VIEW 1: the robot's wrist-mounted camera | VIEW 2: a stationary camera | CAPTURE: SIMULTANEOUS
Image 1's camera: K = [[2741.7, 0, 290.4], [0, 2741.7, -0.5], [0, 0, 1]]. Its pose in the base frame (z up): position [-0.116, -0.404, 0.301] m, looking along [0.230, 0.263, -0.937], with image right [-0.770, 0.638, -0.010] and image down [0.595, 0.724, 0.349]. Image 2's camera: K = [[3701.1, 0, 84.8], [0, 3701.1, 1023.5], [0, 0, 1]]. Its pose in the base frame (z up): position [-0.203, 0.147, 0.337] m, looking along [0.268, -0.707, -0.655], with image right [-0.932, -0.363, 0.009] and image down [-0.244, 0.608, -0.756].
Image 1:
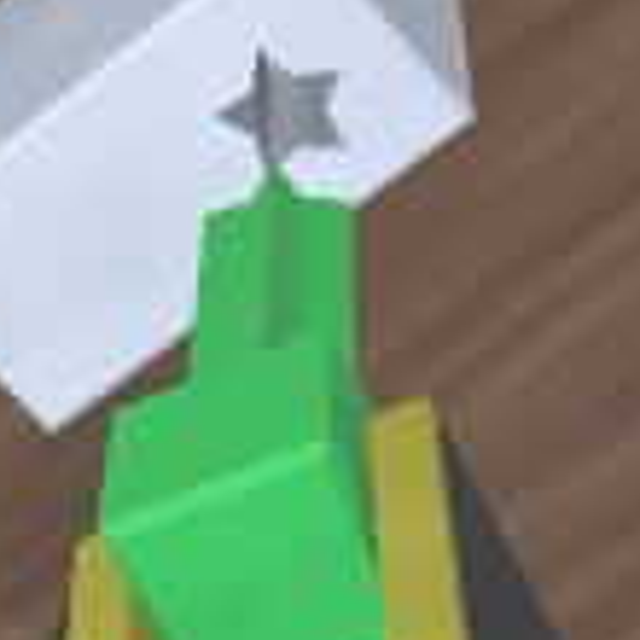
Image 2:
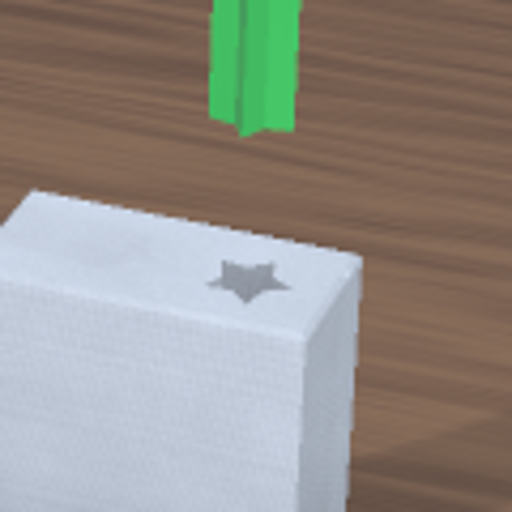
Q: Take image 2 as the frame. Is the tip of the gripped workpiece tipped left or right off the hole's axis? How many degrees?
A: 0°
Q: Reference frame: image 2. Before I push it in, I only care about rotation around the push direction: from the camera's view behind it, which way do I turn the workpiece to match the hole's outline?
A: Counterclockwise
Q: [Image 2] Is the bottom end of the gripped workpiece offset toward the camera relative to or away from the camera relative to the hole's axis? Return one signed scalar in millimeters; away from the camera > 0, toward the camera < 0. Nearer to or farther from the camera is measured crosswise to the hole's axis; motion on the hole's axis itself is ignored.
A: 0.2
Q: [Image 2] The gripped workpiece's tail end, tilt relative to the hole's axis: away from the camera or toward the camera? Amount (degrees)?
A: 0°
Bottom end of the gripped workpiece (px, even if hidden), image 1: [280, 227]
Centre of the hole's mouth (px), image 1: [285, 112]
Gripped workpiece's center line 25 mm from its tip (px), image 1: [275, 361]
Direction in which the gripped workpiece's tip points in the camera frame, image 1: [0.01, -0.35, 0.94]
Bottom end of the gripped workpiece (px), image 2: [254, 119]
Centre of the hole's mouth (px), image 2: [247, 280]
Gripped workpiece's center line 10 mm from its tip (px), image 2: [257, 56]
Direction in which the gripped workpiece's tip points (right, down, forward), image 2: [-0.01, 0.76, 0.65]
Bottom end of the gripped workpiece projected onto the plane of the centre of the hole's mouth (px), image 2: [247, 279]
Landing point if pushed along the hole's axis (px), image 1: [284, 111]
